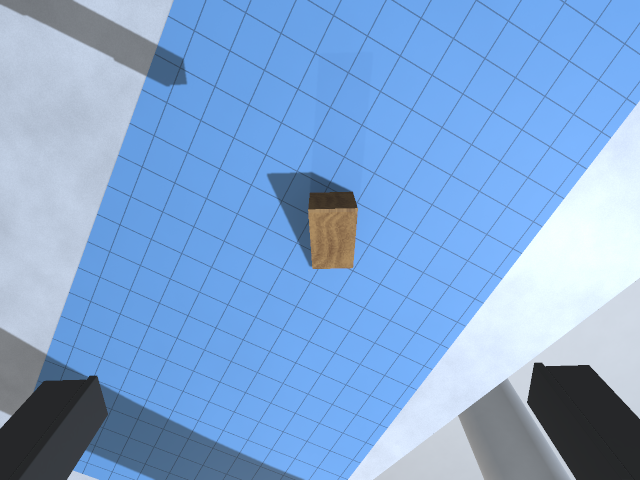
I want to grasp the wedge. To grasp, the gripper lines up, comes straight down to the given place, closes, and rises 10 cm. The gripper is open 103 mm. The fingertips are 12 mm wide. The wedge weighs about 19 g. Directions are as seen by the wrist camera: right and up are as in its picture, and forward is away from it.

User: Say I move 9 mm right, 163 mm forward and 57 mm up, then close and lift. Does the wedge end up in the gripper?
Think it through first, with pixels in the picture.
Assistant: Open fingertips: (251, 209) and (414, 203)
Their height above the table: 10 mm
Way in: clear.
The fingers overlap it by 28 mm from their tips.
Width at the pads: 27 mm
Once gripped, the pads press on it head-on.
Weight: about 19 g
Center of mass: (332, 226), 12 mm horizontally from the middle of where it's gripped
The pads can hold that.
Answer: Yes.

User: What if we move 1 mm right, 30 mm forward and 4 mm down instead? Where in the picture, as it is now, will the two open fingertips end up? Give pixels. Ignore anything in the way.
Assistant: (156, 371) and (484, 362)

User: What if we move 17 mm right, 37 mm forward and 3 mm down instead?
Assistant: (213, 362) and (524, 353)
